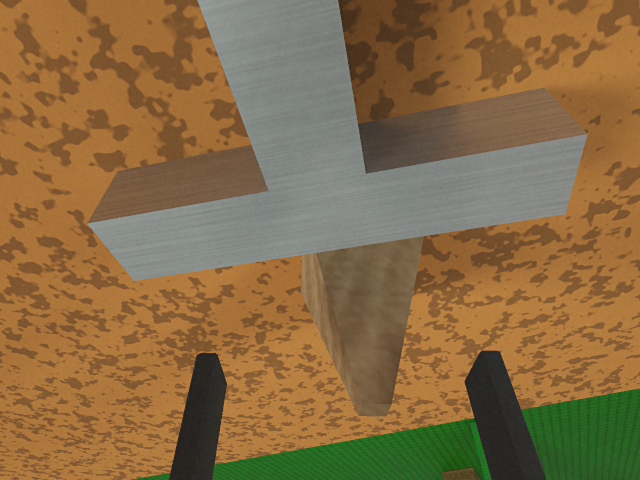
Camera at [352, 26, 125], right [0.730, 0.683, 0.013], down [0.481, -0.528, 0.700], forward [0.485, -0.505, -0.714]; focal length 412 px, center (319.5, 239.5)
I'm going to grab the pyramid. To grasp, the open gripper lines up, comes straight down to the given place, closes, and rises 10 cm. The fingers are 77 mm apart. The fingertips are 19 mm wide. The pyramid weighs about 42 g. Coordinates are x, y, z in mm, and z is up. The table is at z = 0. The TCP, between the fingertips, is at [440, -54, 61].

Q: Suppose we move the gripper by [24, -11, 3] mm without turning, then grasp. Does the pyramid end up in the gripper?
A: Yes

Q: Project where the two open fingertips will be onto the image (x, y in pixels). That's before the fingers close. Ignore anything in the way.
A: [263, 410] and [483, 408]
